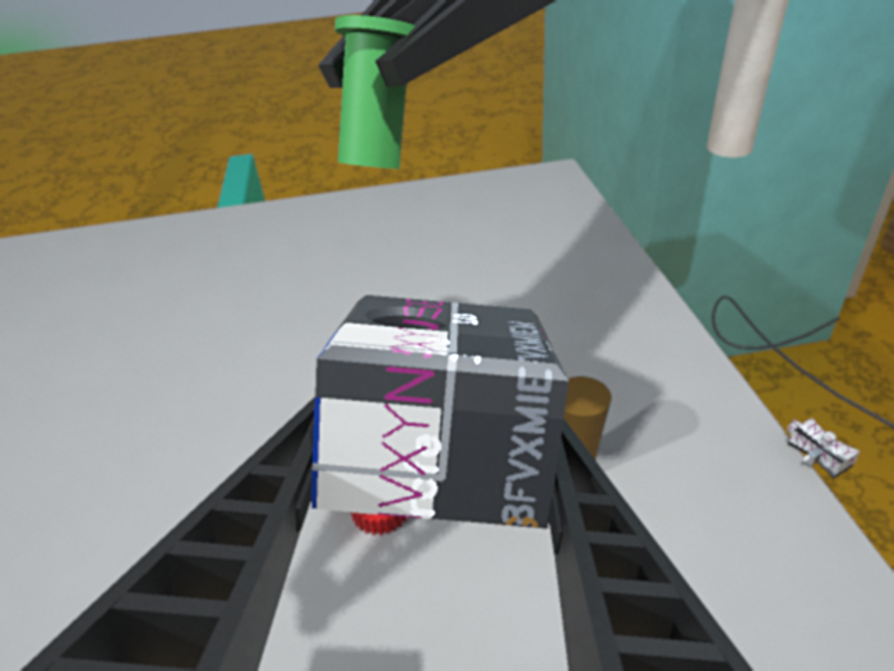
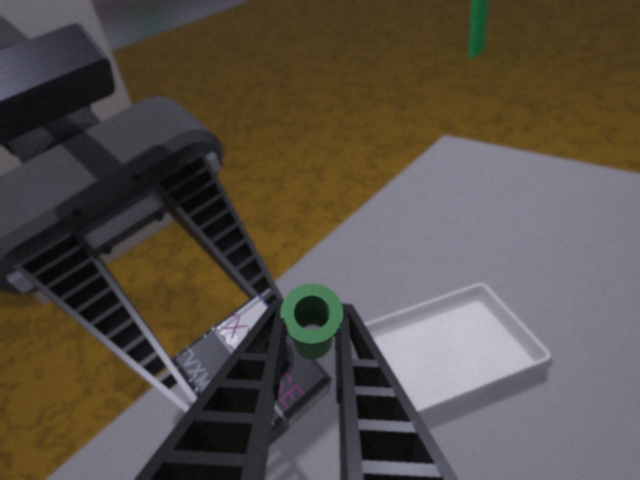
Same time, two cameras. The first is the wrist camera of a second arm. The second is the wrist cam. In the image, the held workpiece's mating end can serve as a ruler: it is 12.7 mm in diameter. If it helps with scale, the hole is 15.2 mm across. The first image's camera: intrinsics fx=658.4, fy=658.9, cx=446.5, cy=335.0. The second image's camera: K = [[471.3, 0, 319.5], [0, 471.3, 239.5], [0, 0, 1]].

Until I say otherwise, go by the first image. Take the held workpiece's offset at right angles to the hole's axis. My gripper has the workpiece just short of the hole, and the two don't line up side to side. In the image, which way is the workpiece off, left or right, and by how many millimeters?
Left, 10.2 mm
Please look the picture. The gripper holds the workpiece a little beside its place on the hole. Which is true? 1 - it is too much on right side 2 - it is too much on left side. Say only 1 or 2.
2
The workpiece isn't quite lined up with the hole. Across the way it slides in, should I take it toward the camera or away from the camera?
toward
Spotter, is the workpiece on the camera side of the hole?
No
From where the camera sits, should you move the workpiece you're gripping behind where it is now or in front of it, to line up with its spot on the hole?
In front
